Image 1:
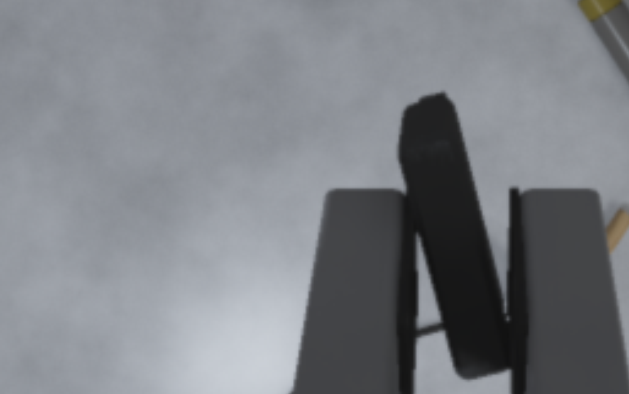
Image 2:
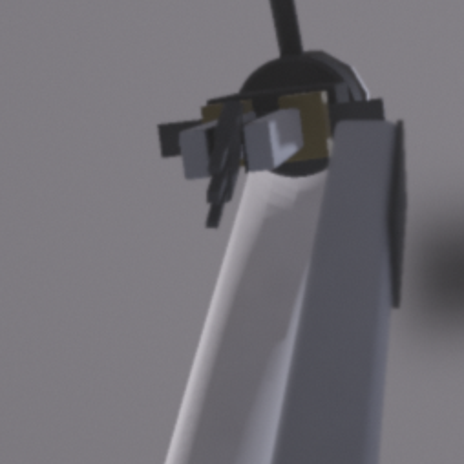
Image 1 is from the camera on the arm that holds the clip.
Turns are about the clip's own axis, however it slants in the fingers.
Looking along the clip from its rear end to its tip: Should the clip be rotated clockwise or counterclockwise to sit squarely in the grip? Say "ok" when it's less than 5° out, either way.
Clockwise
